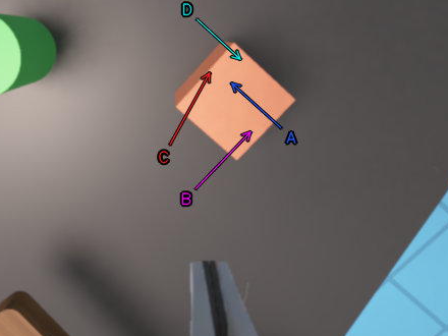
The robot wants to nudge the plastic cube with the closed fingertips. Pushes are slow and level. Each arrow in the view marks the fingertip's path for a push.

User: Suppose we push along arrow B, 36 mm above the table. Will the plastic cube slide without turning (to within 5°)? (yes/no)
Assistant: no
